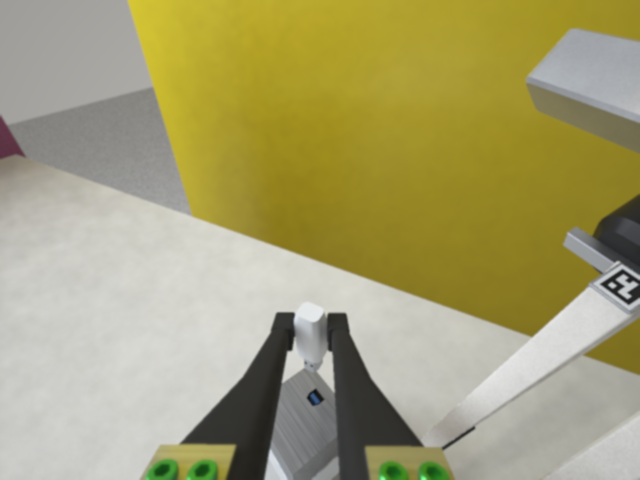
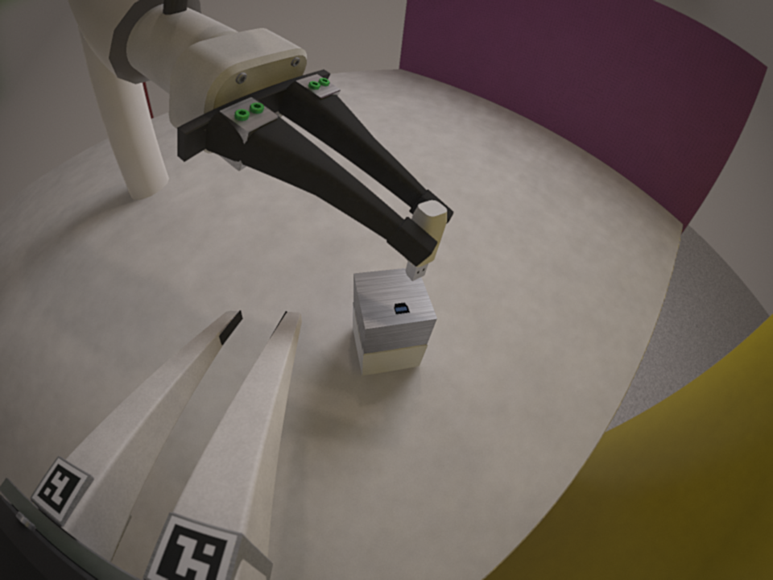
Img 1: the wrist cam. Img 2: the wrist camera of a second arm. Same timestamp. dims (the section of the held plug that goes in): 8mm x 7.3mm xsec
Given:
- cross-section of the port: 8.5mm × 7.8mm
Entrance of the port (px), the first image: x=314, y=397
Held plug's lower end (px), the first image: x=312, y=365
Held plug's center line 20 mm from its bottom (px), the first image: x=311, y=340
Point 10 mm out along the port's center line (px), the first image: x=314, y=389
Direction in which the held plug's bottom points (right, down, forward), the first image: [0.01, 0.81, 0.59]
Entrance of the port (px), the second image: x=401, y=308
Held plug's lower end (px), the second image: x=413, y=273
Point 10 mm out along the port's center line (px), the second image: x=403, y=297
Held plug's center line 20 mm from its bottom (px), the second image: x=422, y=244
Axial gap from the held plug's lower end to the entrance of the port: 30 mm
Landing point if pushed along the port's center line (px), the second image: x=405, y=309
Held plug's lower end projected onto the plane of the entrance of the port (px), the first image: x=313, y=393

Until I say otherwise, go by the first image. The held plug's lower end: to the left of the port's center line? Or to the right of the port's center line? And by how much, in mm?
Left, 1 mm

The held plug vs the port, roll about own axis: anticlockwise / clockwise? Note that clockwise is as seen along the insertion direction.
Anticlockwise

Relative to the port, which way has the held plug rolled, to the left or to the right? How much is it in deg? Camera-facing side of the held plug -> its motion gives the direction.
Right, 23°

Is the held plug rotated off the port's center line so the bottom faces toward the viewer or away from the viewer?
Toward

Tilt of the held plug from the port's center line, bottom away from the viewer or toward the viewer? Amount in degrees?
Toward, 2°

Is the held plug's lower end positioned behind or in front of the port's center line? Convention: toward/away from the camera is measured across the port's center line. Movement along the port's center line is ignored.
Behind

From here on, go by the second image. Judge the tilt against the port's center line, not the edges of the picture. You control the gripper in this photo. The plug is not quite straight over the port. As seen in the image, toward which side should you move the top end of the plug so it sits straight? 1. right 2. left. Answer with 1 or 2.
2

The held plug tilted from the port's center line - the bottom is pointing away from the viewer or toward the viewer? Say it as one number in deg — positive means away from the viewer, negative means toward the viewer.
0
